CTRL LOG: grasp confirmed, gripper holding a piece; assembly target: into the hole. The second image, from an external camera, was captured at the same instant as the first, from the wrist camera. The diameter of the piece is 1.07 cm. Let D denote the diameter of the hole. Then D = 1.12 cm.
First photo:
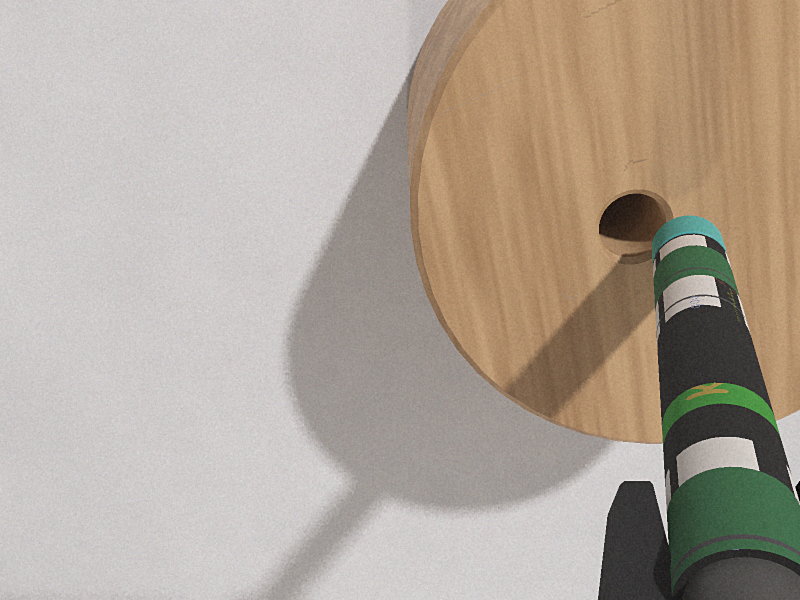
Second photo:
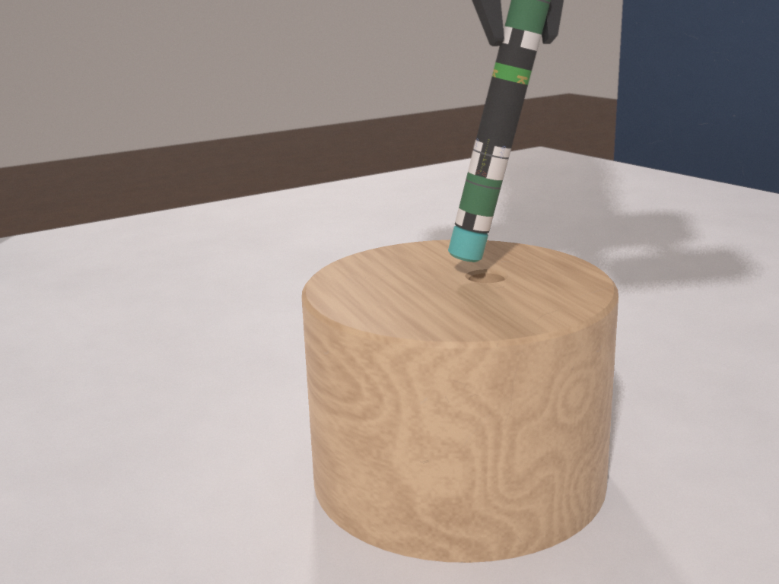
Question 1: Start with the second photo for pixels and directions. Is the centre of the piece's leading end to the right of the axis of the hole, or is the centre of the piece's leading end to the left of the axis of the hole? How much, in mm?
6.9 mm left
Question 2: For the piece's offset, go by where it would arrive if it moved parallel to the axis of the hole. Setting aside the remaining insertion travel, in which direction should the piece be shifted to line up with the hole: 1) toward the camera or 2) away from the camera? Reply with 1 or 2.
2
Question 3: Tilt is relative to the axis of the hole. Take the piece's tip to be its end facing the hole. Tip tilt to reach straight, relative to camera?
4.6° away from the camera.
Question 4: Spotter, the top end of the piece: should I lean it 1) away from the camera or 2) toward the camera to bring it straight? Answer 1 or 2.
2
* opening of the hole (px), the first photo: x=633, y=227
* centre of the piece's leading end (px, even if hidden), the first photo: x=686, y=245
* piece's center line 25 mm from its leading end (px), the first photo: x=697, y=310
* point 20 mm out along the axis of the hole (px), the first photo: x=671, y=272
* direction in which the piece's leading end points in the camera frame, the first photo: [0.25, -0.40, 0.88]
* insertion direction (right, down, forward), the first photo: [0.00, -0.40, 0.92]
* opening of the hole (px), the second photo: x=486, y=276
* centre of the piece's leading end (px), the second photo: x=464, y=257
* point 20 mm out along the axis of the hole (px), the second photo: x=487, y=213
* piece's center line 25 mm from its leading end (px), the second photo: x=484, y=178
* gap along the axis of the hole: 6.3 mm
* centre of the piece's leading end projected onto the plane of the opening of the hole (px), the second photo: x=464, y=276
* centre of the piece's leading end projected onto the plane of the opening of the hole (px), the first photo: x=674, y=232
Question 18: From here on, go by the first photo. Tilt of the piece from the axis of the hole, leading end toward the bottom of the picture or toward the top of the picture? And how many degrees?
0.8° up
